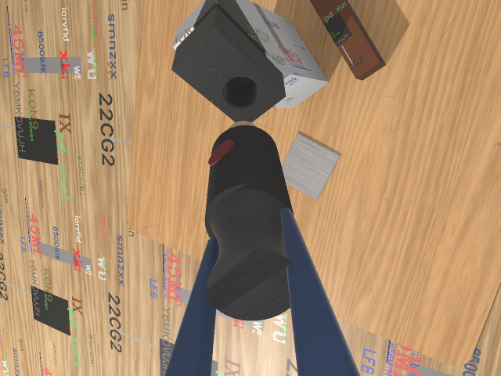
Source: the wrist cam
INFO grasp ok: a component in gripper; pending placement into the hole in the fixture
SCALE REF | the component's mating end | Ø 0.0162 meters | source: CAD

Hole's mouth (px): (241, 92)
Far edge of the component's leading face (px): (243, 153)
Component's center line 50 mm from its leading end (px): (247, 196)
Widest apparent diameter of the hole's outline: 35 px
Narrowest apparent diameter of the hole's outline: 30 px
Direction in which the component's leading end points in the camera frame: [-0.05, -0.51, 0.86]
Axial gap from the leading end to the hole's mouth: 30.5 mm
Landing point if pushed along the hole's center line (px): (243, 98)
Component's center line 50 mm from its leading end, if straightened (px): (243, 228)

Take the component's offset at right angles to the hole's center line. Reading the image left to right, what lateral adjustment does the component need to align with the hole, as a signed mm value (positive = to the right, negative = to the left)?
-0.9 mm

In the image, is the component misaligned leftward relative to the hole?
No

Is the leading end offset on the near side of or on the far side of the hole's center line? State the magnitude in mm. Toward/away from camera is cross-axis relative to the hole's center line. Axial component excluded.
Far side, 3.0 mm

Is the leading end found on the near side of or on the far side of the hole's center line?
Far side

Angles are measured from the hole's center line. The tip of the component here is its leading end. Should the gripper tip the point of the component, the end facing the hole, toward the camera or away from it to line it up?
Toward the camera

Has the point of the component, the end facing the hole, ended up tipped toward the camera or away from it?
Away from it
